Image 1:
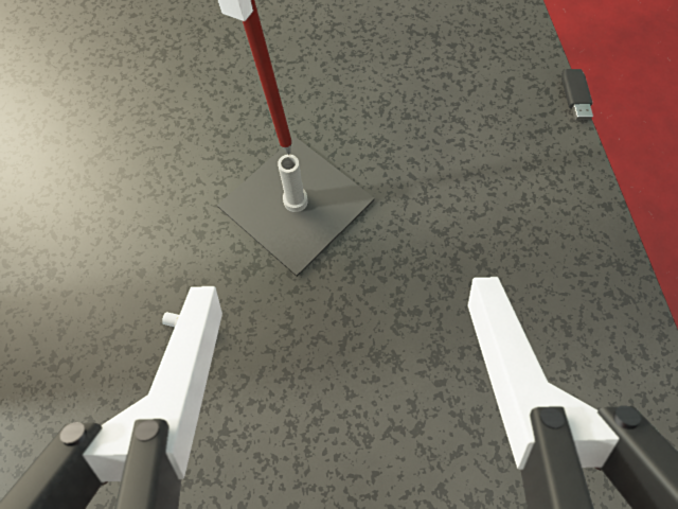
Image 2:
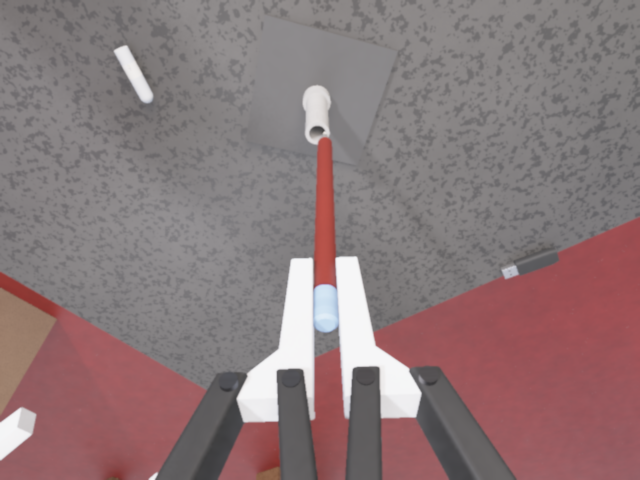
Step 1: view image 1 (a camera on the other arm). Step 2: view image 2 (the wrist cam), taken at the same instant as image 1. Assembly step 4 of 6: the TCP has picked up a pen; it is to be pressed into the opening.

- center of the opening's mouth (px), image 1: (288, 163)
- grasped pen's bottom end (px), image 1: (289, 156)
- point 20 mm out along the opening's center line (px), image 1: (284, 144)
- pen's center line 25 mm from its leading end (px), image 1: (282, 131)
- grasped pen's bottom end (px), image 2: (324, 132)
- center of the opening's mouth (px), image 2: (317, 133)
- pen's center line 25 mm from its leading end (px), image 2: (324, 152)
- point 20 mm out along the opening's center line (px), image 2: (317, 150)
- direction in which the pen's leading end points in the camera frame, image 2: [0.01, -0.61, 0.80]
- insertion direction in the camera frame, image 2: [-0.02, -0.65, 0.76]
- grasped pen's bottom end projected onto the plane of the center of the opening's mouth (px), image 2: (324, 131)
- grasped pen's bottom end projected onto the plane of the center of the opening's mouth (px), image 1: (290, 157)
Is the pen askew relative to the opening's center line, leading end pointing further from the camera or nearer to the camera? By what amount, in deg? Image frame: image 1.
nearer, 1 degree
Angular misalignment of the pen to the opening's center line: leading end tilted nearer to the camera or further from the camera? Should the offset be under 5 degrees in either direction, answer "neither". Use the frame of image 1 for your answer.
neither
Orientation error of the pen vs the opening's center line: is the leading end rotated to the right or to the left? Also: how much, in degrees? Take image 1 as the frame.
right, 3 degrees
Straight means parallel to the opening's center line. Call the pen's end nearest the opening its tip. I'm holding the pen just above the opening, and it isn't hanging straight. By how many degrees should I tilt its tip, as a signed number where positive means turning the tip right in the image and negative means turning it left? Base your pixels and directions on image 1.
-3°
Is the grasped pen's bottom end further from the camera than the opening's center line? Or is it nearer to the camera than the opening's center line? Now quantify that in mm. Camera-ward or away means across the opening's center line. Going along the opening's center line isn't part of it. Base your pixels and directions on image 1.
further, 4 mm
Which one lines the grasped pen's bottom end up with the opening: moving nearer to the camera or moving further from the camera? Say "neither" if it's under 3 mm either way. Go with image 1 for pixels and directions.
nearer
